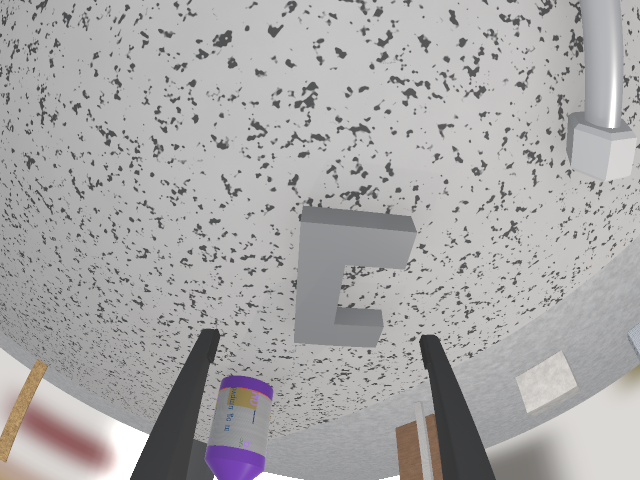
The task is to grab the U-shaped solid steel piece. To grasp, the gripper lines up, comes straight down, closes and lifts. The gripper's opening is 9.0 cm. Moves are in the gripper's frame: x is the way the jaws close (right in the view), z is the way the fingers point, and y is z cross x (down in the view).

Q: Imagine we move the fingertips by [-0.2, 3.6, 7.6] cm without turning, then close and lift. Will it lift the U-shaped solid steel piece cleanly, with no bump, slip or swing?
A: Yes
